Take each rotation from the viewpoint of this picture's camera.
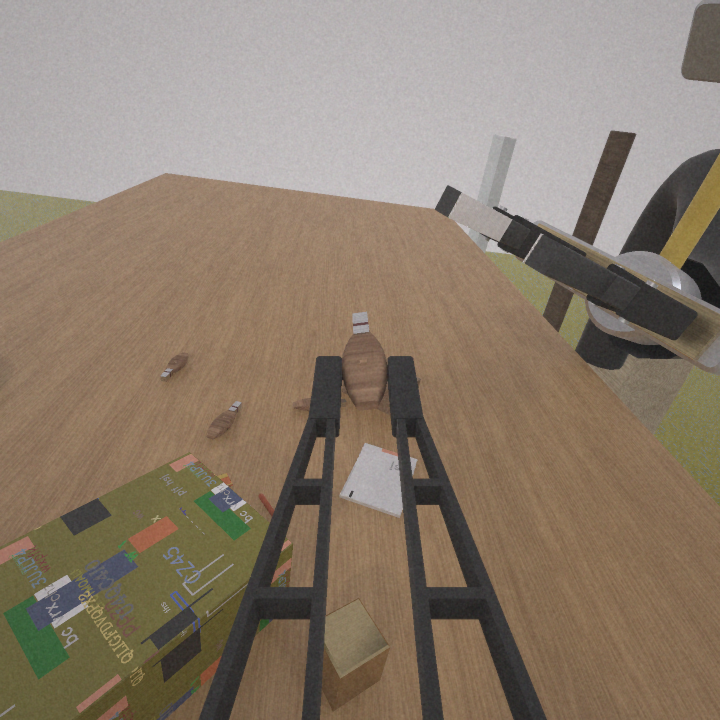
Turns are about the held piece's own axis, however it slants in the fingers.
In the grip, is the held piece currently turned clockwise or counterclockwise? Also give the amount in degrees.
Counterclockwise, 7°

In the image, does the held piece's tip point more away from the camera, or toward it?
Away

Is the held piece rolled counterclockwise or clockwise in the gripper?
Counterclockwise
